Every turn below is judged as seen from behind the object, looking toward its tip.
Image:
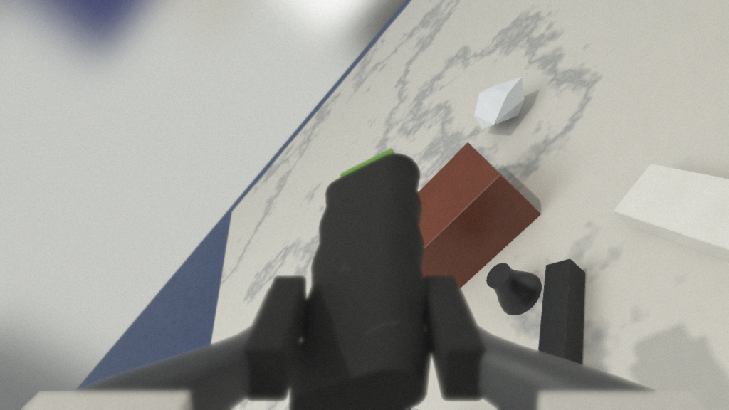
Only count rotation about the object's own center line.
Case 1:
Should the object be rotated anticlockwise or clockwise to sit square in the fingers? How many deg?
clockwise, 32°
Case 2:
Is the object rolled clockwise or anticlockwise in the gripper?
anticlockwise
